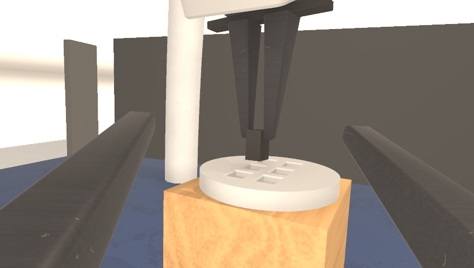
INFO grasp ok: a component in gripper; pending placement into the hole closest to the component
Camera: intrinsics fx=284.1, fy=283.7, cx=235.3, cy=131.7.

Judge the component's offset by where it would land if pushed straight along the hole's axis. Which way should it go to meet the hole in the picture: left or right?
Left
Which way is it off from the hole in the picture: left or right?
Right
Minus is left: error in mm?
2 mm
